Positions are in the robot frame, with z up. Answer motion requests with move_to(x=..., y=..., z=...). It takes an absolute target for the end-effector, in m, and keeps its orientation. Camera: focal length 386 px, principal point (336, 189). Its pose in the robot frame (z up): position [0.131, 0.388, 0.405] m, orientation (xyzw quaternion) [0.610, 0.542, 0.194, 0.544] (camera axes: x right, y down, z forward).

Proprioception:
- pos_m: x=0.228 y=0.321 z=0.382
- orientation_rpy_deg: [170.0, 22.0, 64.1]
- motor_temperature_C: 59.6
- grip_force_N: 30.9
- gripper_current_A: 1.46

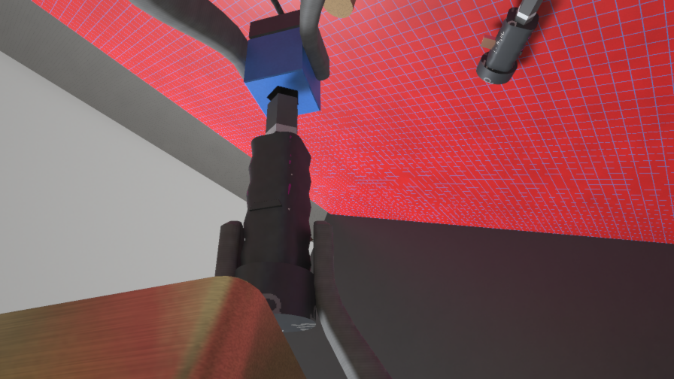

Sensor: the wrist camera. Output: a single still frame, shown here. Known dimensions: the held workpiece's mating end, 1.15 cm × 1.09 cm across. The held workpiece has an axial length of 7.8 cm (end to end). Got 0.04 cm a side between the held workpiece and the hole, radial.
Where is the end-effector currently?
x=0.228 y=0.321 z=0.382

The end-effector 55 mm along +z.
move_to(x=0.228, y=0.321, z=0.437)

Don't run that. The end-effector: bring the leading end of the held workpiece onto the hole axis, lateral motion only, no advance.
move_to(x=0.229, y=0.320, z=0.382)
